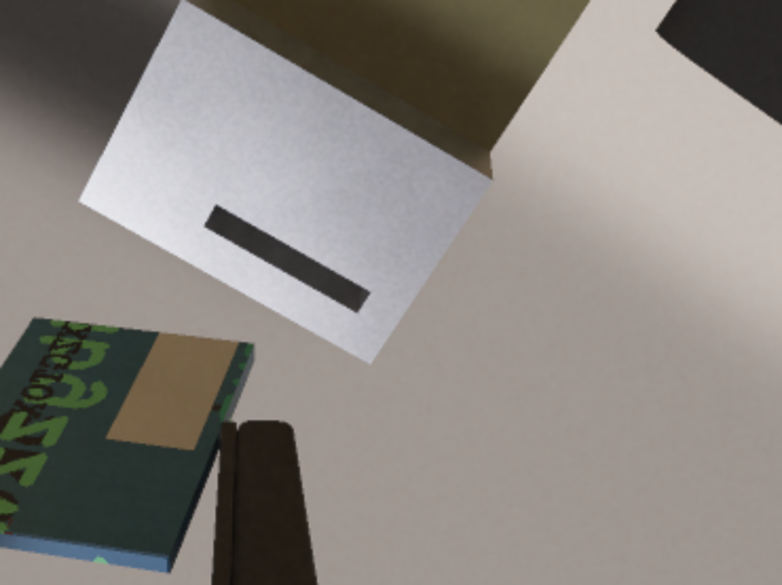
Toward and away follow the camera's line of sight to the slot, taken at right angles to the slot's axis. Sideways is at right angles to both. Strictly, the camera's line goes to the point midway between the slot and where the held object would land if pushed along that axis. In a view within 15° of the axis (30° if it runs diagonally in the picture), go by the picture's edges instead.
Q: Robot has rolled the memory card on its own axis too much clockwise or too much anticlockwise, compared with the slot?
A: anticlockwise
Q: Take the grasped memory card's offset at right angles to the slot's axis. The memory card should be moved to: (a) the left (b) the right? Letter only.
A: b
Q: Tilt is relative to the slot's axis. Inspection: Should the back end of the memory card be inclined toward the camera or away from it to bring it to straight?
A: The back end should be inclined 12° toward the camera.
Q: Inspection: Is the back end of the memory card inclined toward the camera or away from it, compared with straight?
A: The back end is inclined 12° away from the camera.
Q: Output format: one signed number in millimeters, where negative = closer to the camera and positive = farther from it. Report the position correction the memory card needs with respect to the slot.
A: 7.0
